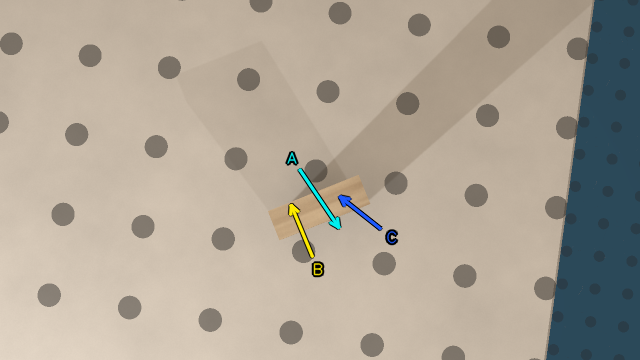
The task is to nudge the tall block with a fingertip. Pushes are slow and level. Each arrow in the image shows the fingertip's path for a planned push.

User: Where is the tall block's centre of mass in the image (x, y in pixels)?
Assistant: (319, 209)
